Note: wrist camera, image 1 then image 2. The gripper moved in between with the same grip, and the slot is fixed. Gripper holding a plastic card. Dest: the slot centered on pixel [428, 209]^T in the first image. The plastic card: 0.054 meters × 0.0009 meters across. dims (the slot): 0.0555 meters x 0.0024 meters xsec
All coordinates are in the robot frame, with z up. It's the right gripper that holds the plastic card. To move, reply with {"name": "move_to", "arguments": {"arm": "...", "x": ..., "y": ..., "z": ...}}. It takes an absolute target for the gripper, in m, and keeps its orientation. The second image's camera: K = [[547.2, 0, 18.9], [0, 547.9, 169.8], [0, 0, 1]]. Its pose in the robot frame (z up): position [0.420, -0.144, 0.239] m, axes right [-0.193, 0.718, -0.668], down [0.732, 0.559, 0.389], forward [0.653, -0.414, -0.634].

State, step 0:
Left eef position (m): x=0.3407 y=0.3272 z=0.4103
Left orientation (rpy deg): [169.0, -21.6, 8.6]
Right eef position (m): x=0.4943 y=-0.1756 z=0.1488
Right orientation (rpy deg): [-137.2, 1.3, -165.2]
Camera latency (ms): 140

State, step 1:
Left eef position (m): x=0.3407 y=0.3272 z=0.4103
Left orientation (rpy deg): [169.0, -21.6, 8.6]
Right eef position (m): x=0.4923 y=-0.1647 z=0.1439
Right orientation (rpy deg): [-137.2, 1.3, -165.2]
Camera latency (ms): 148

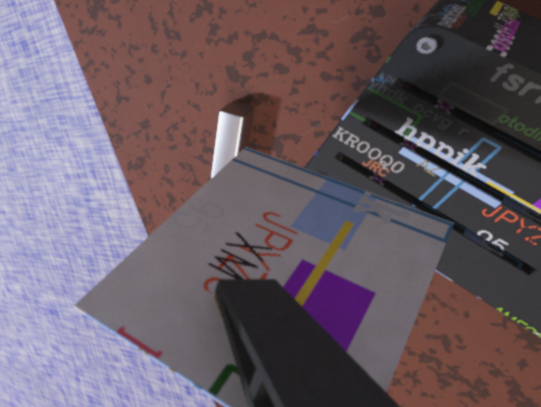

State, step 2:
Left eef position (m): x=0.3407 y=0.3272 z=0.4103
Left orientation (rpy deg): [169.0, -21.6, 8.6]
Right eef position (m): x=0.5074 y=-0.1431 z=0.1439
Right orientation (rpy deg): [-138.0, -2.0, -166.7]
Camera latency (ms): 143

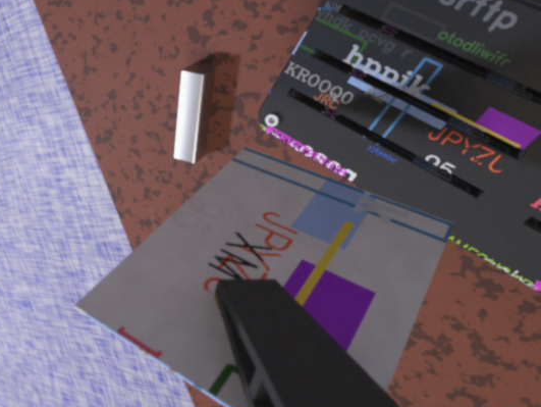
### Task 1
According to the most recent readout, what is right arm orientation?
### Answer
[-138.0, -2.0, -166.7]
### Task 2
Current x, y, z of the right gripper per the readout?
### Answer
x=0.5074 y=-0.1431 z=0.1439
